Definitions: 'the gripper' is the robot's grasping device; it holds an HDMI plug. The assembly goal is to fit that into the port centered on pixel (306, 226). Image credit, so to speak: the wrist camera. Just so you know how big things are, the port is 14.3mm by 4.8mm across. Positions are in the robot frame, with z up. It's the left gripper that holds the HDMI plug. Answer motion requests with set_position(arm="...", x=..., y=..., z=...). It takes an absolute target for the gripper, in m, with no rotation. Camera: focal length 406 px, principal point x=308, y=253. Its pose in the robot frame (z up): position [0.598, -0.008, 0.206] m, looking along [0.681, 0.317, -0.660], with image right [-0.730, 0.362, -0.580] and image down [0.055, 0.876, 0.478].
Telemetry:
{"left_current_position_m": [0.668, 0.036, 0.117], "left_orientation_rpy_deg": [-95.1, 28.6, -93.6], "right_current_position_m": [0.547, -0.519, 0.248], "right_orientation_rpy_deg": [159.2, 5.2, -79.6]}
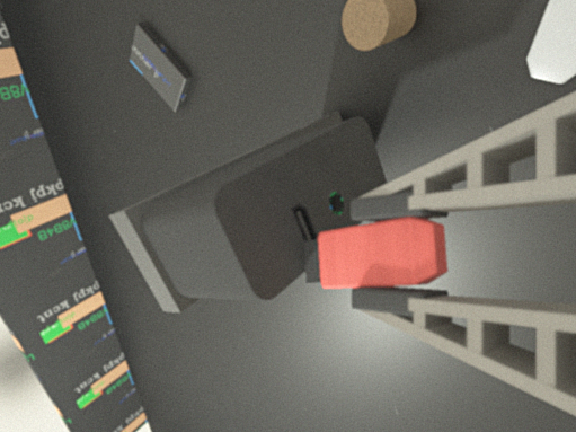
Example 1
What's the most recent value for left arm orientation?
[-95.1, 28.6, -93.6]
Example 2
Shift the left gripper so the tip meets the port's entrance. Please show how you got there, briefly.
Now at [0.668, 0.036, 0.117]
Move by [0.003, -0.010, -0.008]
x: 0.668 + 0.003 = 0.671
y: 0.036 - 0.010 = 0.026
z: 0.117 - 0.008 = 0.109
Answer: set_position(arm="left", x=0.671, y=0.026, z=0.109)
